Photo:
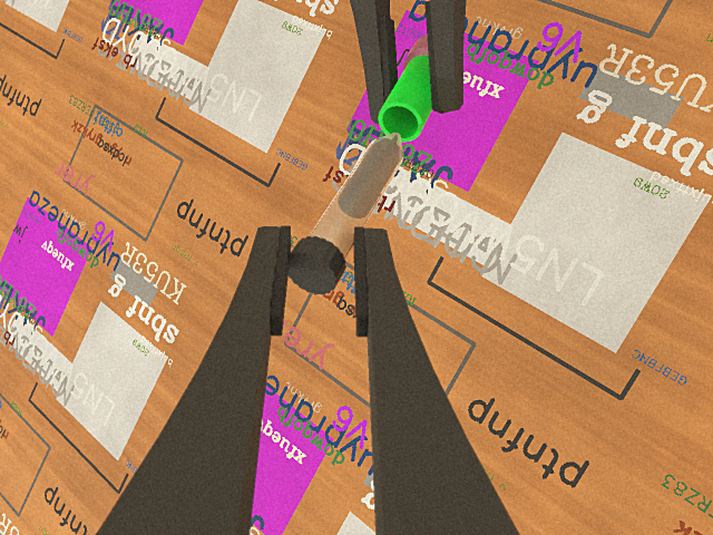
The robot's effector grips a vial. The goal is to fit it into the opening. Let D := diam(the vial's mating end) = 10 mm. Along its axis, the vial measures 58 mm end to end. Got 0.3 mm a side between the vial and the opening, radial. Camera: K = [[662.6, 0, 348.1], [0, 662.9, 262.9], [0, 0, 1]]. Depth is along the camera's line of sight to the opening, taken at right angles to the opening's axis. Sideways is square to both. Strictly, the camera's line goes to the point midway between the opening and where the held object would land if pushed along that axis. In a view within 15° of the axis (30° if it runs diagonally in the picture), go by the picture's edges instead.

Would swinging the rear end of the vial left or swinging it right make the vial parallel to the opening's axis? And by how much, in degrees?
right, 2°

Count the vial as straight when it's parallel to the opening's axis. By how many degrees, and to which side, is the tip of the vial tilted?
2° to the right
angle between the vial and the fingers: 24°
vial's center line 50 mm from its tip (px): (325,250)

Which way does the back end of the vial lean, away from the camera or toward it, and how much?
Toward the camera, 2 degrees.

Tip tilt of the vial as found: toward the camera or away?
As found, the tip is tilted 2° away from the camera.
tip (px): (396,136)
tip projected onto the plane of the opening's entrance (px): (401,127)
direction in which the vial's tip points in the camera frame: [0.37, -0.65, 0.66]
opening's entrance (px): (400,122)
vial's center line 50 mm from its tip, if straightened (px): (330,258)
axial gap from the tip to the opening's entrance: 5 mm
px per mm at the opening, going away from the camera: 2.9
